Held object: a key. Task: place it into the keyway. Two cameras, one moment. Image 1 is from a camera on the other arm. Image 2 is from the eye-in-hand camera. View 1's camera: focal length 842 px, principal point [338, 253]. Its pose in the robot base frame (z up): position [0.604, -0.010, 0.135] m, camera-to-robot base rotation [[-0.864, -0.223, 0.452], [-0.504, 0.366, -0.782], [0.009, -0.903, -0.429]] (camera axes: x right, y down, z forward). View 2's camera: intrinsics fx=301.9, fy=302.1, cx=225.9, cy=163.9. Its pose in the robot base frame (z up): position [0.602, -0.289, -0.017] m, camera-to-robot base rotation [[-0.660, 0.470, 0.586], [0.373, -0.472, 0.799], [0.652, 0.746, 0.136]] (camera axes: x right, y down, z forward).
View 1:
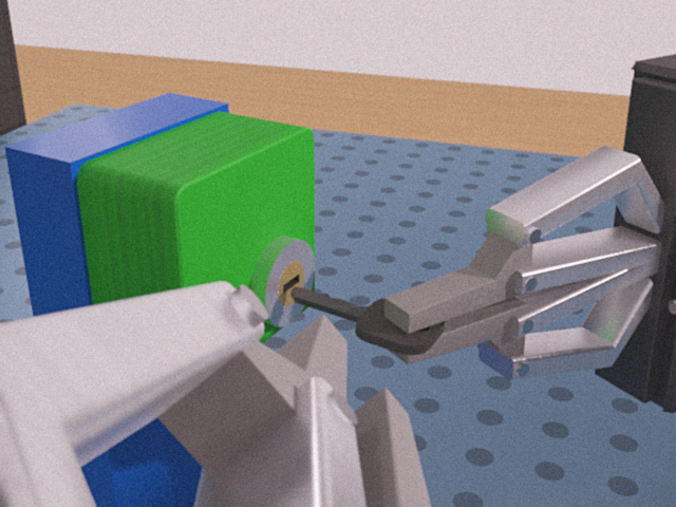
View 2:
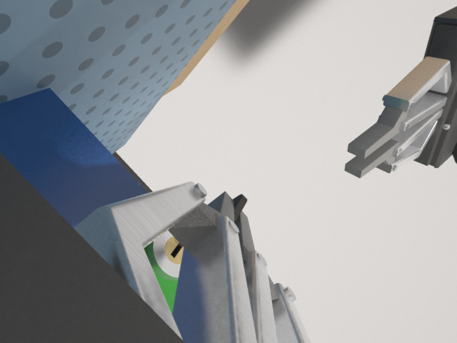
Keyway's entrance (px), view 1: [291, 283]
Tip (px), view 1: [293, 291]
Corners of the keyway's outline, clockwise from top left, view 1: [282, 285], [299, 273], [299, 281], [283, 293]
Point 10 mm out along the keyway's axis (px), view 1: [319, 291]
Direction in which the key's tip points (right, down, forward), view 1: [-0.88, -0.26, 0.41]
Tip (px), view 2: [181, 243]
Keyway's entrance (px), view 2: [176, 250]
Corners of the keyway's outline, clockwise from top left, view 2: [179, 242], [183, 246], [174, 258], [170, 254]
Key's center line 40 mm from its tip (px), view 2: [231, 212]
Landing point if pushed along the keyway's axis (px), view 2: [178, 245]
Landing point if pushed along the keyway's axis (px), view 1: [286, 289]
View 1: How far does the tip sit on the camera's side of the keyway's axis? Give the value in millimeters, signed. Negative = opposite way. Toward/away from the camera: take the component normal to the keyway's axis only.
1.9
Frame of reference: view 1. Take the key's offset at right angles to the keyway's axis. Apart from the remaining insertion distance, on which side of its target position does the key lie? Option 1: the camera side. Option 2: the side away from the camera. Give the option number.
1
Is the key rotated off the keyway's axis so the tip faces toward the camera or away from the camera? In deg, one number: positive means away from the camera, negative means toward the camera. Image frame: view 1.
-3
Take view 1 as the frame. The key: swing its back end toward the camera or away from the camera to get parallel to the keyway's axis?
Toward
